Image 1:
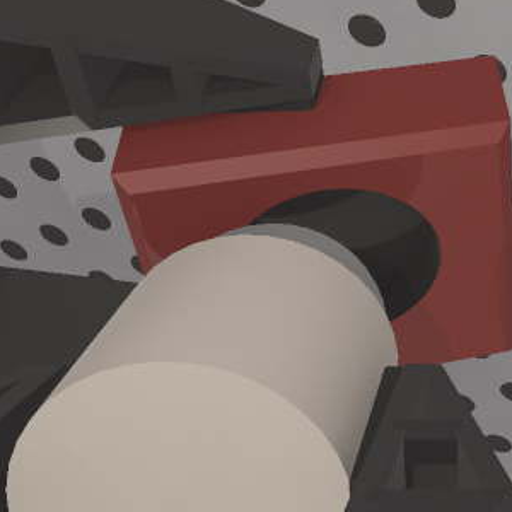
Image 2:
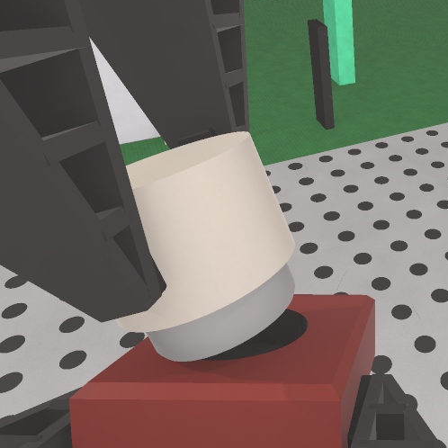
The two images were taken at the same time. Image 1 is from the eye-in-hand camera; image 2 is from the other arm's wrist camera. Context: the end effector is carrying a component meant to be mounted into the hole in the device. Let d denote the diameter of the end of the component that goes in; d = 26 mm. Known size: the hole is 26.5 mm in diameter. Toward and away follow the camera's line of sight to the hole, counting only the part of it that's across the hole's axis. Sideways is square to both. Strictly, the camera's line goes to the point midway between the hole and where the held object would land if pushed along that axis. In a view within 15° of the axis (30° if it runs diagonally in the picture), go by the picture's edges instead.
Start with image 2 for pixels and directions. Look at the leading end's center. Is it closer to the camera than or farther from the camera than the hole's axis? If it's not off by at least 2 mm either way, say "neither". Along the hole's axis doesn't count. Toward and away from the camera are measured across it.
closer
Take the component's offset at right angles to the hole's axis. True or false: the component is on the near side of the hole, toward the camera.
True
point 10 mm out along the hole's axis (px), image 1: (337, 329)
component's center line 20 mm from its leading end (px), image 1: (224, 427)
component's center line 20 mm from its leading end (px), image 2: (185, 222)
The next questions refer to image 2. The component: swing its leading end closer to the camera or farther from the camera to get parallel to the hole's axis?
closer
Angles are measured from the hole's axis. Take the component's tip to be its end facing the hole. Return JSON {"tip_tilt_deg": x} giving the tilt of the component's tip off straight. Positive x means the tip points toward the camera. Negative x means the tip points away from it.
{"tip_tilt_deg": -5}
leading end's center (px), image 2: (230, 315)
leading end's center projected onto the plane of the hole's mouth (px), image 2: (231, 344)
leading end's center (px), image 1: (281, 314)
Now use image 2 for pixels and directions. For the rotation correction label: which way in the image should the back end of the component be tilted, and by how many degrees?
Right, 20°
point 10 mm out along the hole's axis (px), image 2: (239, 281)
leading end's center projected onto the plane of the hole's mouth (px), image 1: (283, 279)
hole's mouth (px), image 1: (336, 266)
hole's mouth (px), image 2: (240, 329)
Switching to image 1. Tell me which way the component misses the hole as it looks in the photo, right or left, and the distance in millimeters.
Left, 6.5 millimeters
